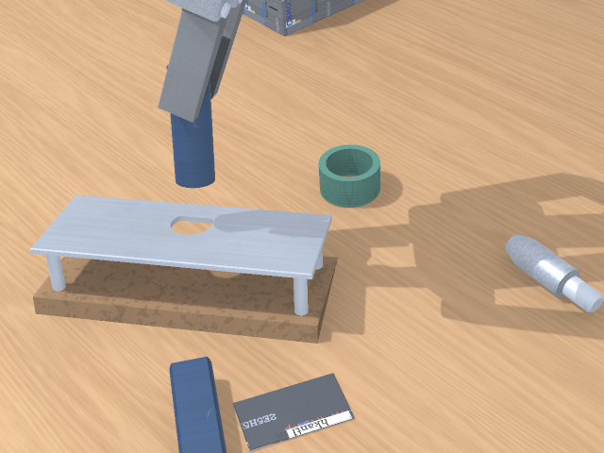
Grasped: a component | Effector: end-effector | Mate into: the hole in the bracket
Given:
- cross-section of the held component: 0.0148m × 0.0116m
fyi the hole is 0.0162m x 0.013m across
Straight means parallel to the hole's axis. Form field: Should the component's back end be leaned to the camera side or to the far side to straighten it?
The back end should be leaned 4° to the camera side.
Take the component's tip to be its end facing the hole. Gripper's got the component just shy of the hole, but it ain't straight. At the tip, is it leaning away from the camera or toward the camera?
Toward
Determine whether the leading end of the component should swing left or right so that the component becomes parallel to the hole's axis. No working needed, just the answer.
Right
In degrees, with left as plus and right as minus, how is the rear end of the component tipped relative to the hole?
-2°
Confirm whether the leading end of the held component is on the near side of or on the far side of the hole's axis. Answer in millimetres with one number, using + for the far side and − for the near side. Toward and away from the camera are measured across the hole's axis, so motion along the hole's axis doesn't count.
-1
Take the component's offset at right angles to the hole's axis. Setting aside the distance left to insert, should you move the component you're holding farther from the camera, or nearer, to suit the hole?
Farther
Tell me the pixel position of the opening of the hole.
(191, 223)
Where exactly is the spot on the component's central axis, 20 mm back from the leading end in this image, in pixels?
(192, 129)
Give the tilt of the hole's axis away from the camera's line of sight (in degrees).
59°
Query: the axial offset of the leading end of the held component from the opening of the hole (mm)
19 mm
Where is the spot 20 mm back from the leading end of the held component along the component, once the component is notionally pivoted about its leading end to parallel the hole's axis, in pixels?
(190, 131)
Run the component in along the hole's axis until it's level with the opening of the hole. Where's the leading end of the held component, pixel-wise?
(199, 224)
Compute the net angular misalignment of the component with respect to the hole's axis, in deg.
5°
